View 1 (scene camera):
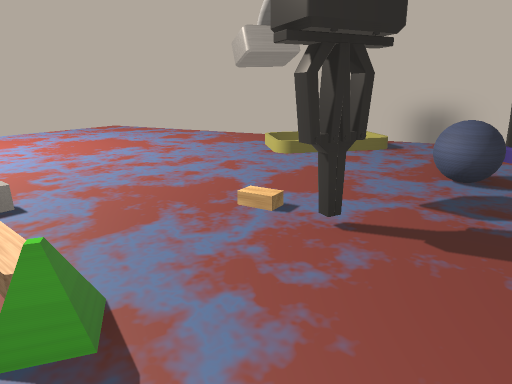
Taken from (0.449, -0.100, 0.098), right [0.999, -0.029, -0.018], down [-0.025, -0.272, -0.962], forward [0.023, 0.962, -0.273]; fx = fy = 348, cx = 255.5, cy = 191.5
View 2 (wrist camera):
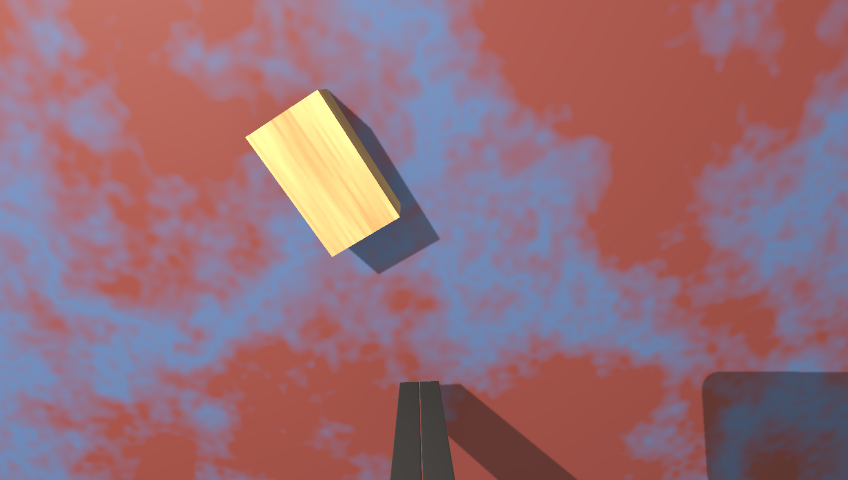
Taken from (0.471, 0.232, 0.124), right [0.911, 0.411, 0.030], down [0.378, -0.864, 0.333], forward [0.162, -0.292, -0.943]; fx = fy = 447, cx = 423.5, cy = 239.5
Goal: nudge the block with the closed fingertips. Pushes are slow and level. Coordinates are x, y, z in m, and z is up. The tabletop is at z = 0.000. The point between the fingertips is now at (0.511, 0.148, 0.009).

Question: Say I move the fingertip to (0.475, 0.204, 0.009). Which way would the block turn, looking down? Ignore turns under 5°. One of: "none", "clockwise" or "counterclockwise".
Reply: counterclockwise

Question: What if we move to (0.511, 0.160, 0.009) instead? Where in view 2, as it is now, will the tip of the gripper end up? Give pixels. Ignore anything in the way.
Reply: (435, 369)
